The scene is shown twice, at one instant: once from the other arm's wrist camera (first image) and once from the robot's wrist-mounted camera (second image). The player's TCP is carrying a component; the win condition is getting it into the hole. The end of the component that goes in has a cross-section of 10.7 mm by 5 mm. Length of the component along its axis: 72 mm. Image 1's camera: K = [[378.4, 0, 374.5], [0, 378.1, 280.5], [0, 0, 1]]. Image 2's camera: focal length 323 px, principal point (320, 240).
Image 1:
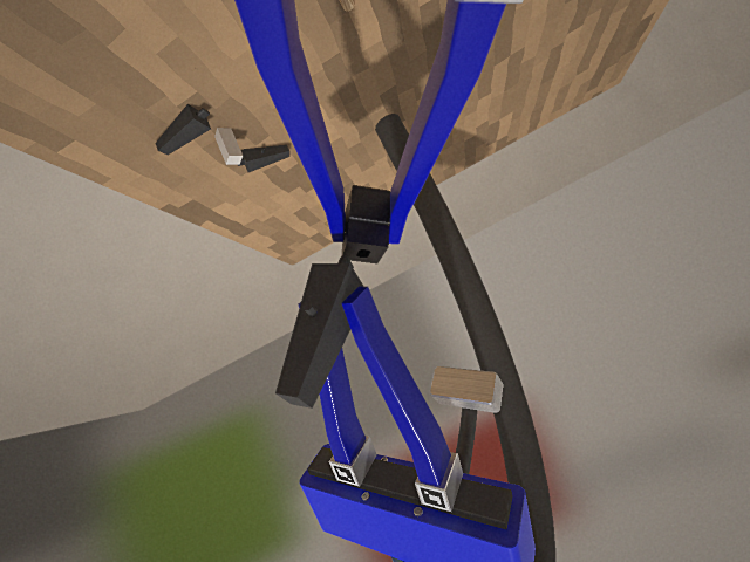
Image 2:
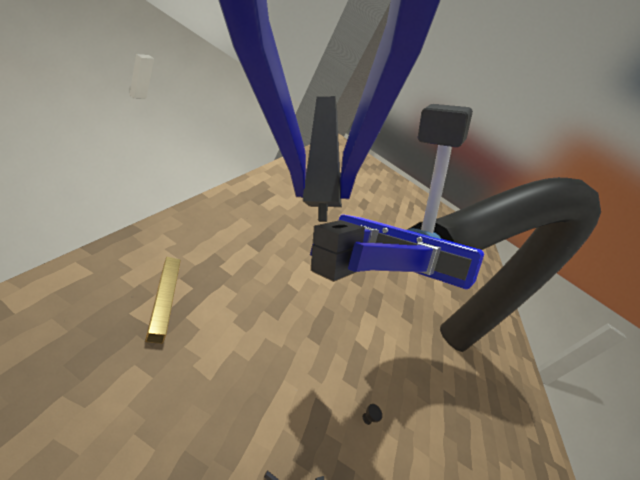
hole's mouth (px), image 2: (339, 226)
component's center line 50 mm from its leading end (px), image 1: (312, 352)
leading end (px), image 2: (322, 221)
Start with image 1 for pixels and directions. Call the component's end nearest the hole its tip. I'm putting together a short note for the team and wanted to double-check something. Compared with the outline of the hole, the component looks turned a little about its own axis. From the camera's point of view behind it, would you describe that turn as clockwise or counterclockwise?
Counterclockwise
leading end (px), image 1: (347, 262)
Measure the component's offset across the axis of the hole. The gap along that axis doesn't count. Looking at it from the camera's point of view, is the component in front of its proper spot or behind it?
behind
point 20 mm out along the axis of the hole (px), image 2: (343, 193)
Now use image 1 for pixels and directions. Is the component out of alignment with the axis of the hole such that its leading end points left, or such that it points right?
right
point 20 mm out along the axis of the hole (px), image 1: (360, 293)
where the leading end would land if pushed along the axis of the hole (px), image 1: (347, 257)
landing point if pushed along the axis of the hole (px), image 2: (322, 225)
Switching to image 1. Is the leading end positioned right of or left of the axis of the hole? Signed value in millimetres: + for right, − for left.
-7.7
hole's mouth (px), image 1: (363, 253)
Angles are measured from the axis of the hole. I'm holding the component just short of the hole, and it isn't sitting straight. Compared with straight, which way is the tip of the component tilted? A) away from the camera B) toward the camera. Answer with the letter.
A
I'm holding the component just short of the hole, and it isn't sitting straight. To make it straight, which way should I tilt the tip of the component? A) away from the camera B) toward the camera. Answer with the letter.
B
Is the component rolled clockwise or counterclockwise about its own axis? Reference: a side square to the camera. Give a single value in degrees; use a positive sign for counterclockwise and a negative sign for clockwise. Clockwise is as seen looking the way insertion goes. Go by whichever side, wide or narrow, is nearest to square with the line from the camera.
36
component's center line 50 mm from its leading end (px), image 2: (325, 137)
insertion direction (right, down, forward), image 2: [-0.08, 0.95, 0.31]
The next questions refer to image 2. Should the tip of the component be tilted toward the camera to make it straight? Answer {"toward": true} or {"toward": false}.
{"toward": false}
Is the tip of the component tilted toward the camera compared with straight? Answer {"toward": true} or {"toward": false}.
{"toward": true}
